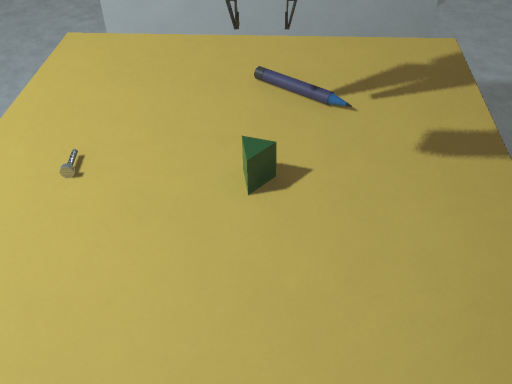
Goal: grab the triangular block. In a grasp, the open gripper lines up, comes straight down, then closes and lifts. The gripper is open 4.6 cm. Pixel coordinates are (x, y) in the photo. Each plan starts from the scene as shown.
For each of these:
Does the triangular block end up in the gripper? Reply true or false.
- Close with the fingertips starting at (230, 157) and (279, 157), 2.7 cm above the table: true
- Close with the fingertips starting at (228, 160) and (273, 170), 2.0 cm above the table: true
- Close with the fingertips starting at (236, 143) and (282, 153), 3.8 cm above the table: true
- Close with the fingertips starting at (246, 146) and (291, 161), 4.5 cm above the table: false
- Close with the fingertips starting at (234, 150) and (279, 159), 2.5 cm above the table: true
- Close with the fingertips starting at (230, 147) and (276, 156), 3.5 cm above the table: true
